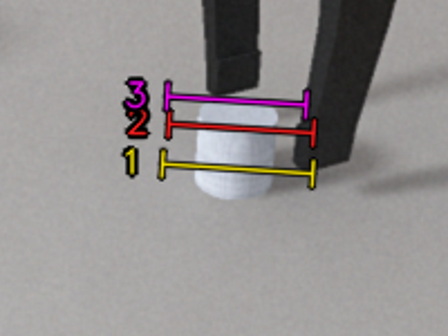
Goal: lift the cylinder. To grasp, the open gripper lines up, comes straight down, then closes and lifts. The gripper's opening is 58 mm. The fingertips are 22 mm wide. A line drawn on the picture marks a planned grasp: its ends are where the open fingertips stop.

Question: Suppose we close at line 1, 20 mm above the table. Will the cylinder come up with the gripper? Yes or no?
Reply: No
